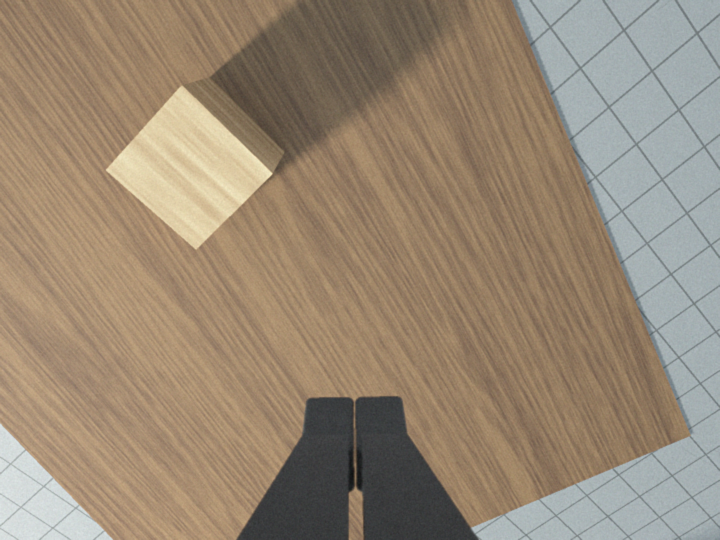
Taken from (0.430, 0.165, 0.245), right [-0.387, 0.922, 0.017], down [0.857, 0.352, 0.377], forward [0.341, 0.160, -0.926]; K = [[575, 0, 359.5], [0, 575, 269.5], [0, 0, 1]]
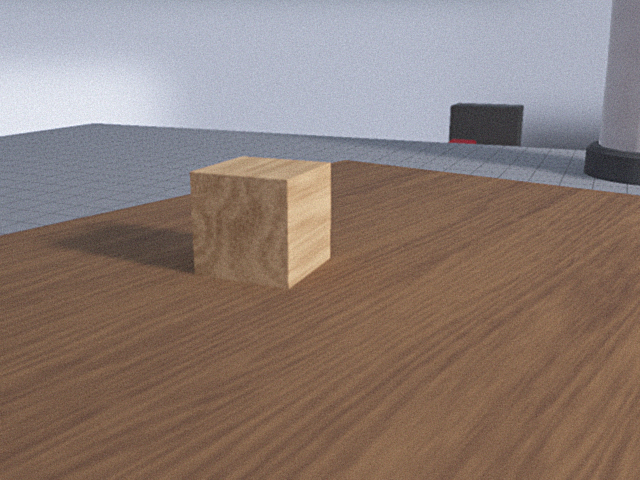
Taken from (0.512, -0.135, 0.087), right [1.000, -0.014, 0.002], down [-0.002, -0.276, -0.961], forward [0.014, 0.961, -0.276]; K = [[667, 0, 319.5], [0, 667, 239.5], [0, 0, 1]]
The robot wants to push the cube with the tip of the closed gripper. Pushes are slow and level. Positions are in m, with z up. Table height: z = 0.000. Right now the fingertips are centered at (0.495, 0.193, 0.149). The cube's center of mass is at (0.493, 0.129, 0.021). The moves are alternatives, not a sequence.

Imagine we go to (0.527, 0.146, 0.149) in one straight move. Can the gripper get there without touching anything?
Yes.

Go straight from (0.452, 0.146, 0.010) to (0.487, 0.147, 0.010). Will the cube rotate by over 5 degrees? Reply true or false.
true

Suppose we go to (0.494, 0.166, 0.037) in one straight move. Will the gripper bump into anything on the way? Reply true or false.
false
